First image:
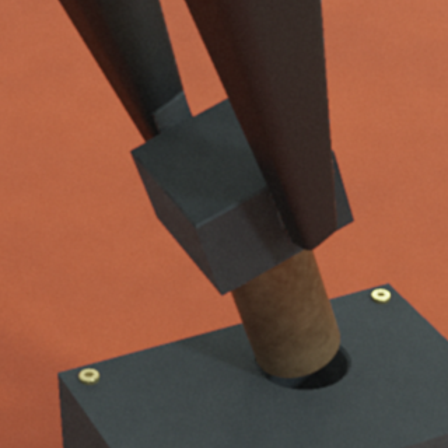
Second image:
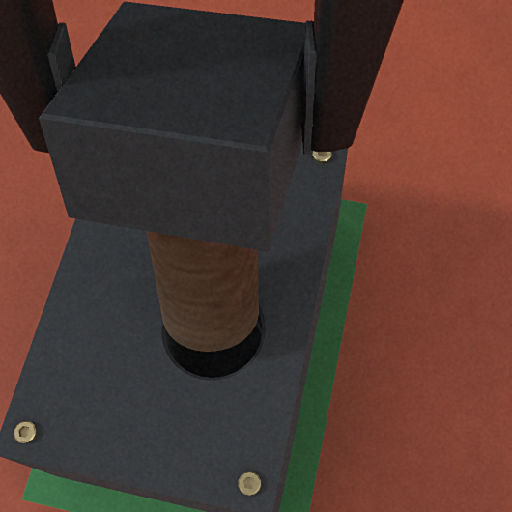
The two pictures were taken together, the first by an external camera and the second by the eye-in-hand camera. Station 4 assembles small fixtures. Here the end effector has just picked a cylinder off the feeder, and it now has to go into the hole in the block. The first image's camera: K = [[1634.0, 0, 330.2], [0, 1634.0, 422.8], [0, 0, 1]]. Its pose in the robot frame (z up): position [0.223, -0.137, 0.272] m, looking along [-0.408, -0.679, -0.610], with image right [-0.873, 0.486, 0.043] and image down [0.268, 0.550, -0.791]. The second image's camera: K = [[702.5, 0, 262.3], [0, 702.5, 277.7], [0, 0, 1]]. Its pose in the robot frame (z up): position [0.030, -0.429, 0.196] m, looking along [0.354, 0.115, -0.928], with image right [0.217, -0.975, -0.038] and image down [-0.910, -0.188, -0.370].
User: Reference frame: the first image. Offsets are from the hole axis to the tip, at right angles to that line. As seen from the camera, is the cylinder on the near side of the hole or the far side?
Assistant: near
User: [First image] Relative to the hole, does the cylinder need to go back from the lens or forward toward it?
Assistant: Back from the lens, 1.1 mm.
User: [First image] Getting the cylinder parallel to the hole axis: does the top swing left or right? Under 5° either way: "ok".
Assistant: Right
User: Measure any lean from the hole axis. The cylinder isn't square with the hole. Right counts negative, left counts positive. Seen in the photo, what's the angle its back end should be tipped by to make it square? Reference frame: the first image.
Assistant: -15°
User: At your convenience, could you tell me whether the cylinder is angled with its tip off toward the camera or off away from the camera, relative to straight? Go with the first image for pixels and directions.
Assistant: Away
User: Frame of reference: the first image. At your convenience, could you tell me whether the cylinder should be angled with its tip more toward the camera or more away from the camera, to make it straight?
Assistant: Toward
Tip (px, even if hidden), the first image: [299, 349]
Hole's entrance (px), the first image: [303, 361]
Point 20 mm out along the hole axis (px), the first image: [306, 288]
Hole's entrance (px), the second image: [213, 329]
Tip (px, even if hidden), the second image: [211, 316]
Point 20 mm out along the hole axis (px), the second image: [202, 296]
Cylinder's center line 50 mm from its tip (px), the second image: [192, 121]
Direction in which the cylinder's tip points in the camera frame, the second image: [0.00, 0.65, 0.76]
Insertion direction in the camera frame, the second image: [0.04, 0.37, 0.93]
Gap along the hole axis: 4.0 mm
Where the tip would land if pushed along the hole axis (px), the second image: [213, 322]
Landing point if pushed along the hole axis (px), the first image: [298, 363]
